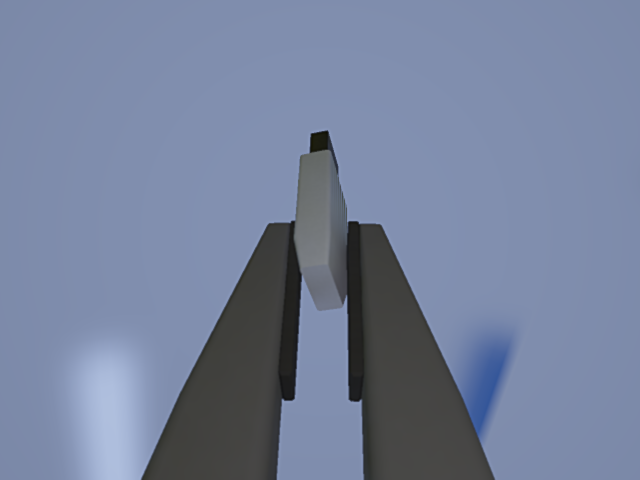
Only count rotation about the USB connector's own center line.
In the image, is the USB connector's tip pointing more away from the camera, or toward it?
away
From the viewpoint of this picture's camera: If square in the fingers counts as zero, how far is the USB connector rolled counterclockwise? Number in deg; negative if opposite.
13
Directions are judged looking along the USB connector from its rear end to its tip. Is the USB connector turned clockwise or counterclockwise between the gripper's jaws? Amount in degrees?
13° counterclockwise
